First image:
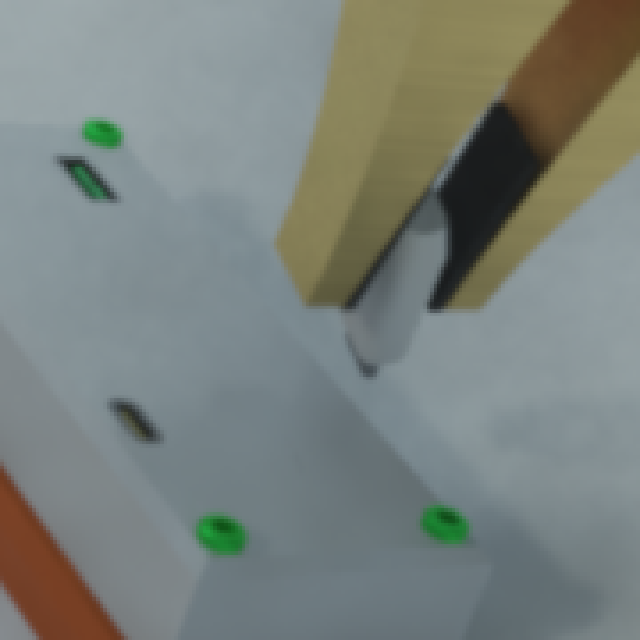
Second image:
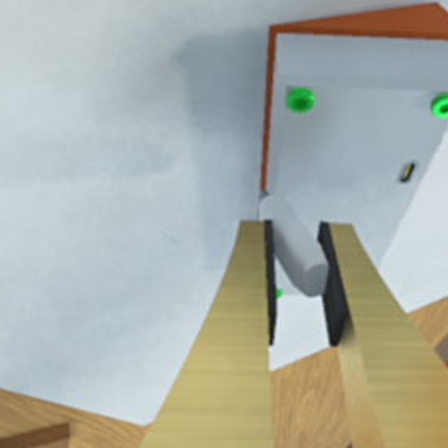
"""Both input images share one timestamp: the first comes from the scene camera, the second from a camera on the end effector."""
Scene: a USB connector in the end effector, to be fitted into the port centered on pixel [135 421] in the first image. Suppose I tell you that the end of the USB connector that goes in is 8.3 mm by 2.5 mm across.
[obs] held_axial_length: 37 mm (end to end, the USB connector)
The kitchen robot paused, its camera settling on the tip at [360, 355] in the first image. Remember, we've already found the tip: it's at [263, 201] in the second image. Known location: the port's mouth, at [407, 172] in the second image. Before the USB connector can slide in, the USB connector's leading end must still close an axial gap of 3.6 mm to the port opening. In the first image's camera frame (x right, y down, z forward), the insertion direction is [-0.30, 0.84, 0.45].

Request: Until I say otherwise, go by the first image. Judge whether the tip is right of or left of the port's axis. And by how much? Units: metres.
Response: 0.0255 m right

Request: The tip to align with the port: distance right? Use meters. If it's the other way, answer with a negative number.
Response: -0.0255
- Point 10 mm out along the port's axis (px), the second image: [415, 200]
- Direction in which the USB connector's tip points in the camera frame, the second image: [-0.36, -0.46, 0.81]

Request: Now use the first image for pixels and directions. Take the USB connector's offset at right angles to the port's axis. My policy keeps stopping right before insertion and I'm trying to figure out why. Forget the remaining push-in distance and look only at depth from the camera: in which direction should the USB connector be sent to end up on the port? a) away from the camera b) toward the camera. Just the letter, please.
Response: b

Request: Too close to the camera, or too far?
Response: Too far.
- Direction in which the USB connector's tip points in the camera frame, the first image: [-0.18, 0.55, 0.82]

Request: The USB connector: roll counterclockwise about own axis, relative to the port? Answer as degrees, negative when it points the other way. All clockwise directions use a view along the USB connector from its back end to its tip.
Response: -1
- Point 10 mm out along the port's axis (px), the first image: [157, 357]
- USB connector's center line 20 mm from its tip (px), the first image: [391, 274]
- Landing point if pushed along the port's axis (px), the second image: [263, 191]

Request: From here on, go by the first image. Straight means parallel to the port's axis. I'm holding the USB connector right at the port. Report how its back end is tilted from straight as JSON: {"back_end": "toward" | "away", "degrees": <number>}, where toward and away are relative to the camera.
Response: {"back_end": "toward", "degrees": 29}
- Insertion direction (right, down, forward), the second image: [-0.02, -0.78, 0.63]
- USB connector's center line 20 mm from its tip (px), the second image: [289, 239]
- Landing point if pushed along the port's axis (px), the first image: [352, 376]

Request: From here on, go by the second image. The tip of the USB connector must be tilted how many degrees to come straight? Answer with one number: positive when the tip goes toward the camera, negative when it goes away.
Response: +17°
